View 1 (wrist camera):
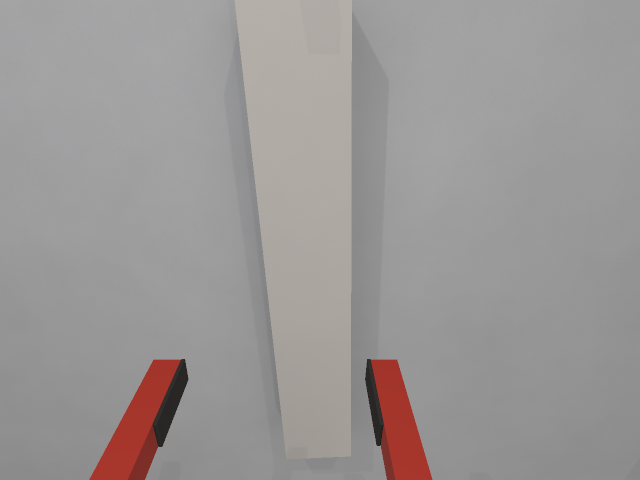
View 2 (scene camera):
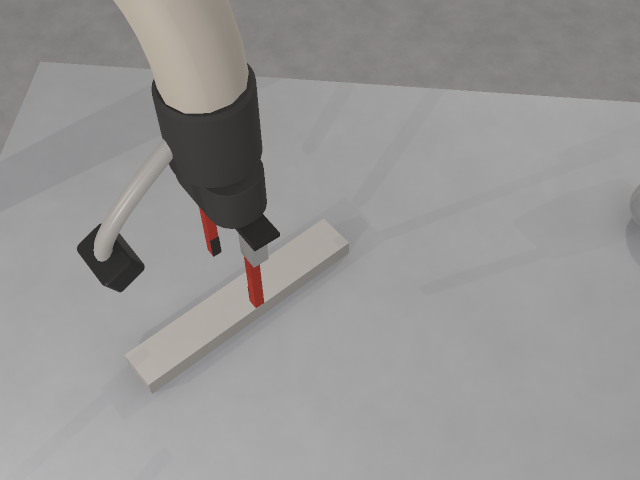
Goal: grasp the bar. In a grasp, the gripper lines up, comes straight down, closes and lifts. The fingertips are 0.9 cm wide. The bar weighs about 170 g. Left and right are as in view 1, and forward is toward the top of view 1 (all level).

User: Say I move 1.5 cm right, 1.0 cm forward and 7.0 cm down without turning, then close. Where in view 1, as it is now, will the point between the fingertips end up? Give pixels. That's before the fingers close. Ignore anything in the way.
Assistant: (318, 246)

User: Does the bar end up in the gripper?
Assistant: Yes.

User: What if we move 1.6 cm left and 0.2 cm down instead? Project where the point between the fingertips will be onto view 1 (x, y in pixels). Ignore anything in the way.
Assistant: (229, 363)

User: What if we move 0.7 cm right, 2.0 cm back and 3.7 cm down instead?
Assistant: (302, 339)

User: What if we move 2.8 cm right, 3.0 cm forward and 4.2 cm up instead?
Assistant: (392, 410)

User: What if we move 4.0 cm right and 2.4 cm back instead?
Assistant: (392, 416)
